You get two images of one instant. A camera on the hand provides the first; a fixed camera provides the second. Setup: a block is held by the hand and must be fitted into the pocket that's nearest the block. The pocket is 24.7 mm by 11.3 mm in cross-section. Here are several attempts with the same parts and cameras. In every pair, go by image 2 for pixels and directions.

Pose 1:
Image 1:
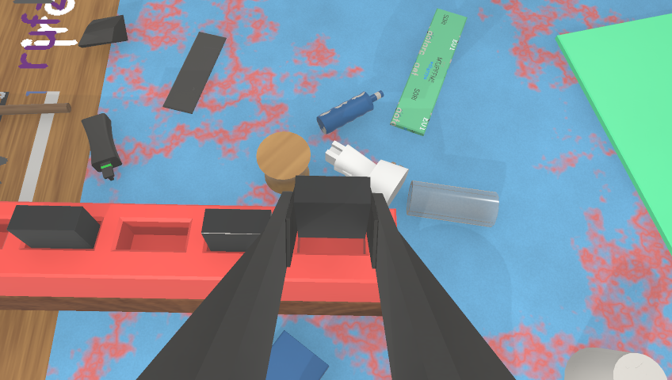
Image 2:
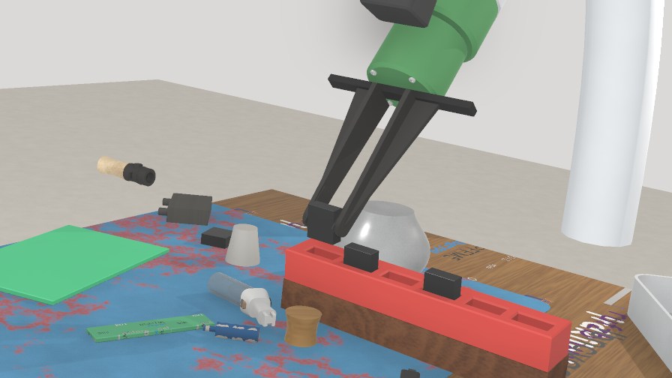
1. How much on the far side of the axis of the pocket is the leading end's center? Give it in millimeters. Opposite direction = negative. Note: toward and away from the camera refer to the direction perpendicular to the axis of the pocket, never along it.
0.0
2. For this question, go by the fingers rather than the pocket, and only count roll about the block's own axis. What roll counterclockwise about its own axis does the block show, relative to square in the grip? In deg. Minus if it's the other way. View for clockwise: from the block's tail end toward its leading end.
0
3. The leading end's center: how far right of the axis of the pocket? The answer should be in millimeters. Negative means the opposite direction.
0.0

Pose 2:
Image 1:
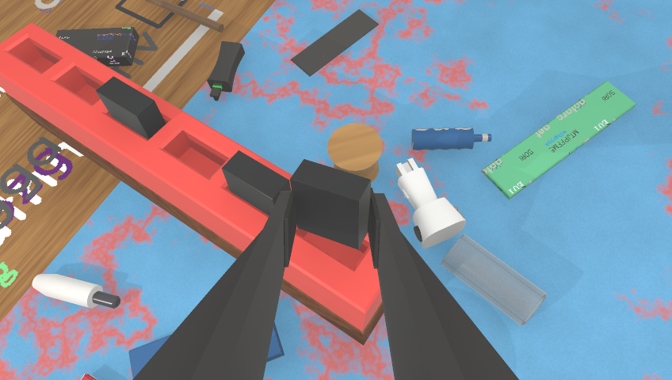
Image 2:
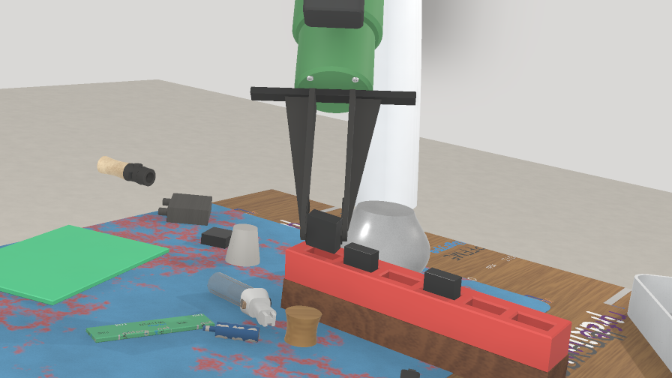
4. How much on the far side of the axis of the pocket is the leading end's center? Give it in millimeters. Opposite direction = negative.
-0.6
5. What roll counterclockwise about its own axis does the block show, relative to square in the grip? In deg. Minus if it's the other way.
-24
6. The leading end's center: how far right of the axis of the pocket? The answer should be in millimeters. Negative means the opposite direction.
-0.3

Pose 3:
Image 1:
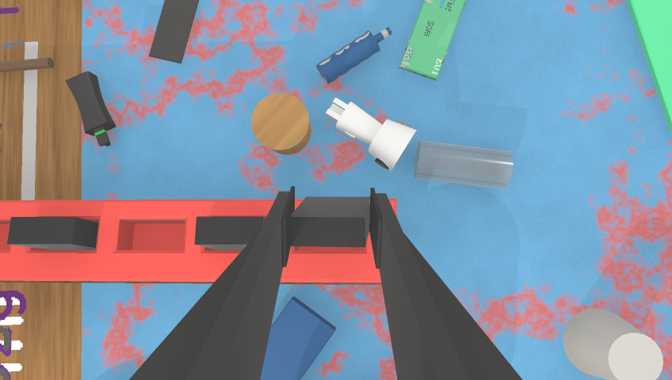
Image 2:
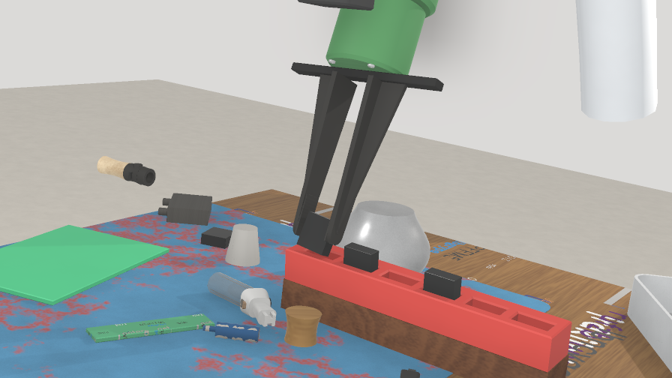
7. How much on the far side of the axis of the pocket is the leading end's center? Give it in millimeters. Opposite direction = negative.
-4.6
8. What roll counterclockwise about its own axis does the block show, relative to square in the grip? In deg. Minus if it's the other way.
3
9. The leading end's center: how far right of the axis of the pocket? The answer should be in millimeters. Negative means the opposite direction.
-7.9

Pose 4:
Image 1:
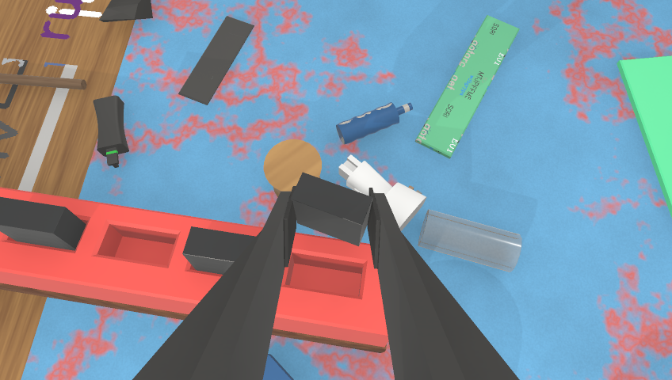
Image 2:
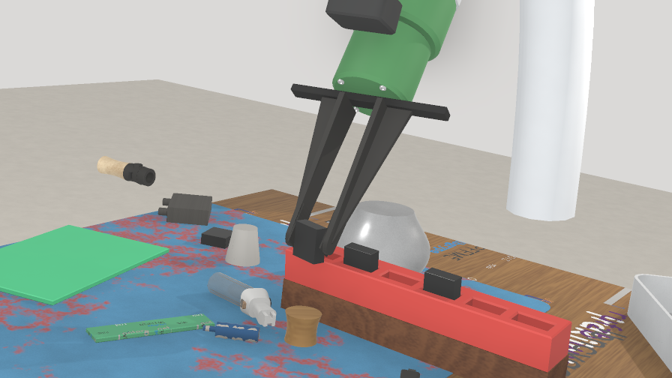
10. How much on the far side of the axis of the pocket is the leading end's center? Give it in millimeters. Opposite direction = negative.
-14.4
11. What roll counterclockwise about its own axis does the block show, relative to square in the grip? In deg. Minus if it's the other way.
-20
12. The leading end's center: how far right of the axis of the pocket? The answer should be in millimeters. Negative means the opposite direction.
-10.6
